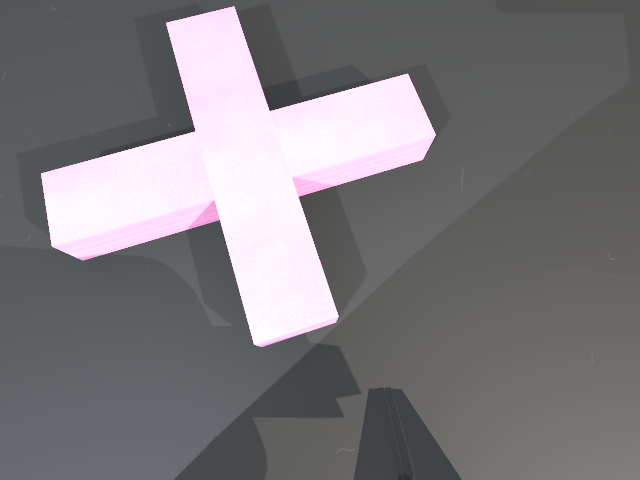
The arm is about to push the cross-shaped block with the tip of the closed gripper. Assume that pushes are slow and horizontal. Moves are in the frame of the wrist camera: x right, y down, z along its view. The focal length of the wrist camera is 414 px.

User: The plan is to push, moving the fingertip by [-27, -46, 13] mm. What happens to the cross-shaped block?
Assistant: It slides along with almost no turn.
